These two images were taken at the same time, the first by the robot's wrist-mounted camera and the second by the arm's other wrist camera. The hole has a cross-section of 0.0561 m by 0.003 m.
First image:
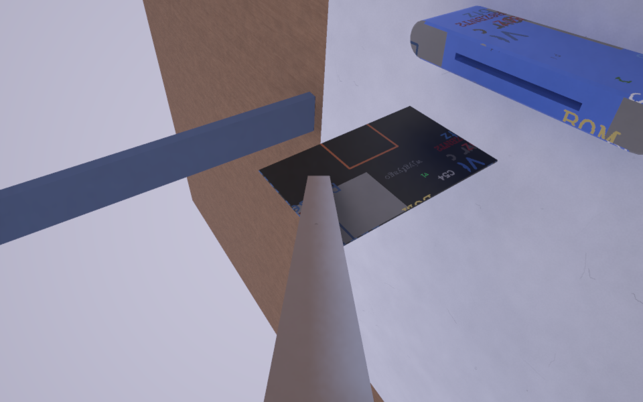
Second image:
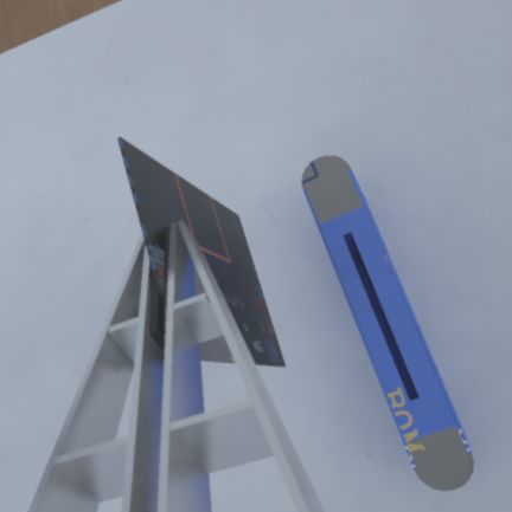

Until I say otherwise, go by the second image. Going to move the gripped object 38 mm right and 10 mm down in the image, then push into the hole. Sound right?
Not yet. Swing the gripped object's rear end 2° right, pivoting on its tip. Turn it 2° counterclockwise, as seen from its rear end. Then make that move, and guide it straight in.
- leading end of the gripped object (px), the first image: (450, 131)
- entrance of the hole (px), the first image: (510, 78)
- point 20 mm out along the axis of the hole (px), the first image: (475, 92)
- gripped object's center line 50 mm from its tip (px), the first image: (365, 172)
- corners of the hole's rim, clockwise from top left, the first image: (455, 52), (582, 103), (578, 111), (454, 59)
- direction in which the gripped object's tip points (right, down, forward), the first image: [0.83, -0.40, 0.38]
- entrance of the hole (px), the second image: (379, 313)
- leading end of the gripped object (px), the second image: (260, 289)
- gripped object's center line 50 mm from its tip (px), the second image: (205, 266)
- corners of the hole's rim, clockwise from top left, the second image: (342, 235), (351, 231), (419, 397), (409, 400)
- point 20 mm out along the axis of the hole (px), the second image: (372, 306)
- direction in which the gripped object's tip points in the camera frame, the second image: [0.41, 0.15, 0.90]
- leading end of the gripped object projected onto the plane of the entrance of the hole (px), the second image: (262, 289)
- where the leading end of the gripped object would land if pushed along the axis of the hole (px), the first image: (453, 129)
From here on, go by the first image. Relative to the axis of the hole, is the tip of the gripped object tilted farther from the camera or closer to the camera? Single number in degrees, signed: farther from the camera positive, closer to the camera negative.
-2
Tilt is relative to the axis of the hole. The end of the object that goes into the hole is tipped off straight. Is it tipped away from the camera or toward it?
toward
